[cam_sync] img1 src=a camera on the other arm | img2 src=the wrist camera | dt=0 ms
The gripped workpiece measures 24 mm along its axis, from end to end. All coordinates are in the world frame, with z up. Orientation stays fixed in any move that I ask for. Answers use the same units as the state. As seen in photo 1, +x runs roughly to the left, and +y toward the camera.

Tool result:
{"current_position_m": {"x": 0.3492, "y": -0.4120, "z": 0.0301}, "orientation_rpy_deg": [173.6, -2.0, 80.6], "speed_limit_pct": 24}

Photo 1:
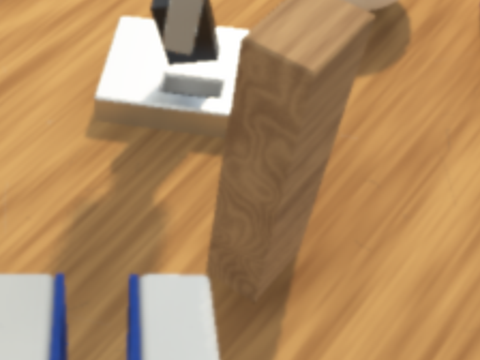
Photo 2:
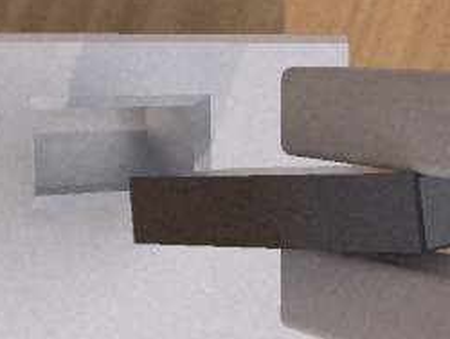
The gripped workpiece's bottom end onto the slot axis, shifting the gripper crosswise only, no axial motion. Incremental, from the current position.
{"x": 0.0004, "y": 0.0045, "z": 0.0000}
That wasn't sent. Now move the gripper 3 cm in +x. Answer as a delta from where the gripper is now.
{"x": 0.0300, "y": 0.0000, "z": 0.0000}
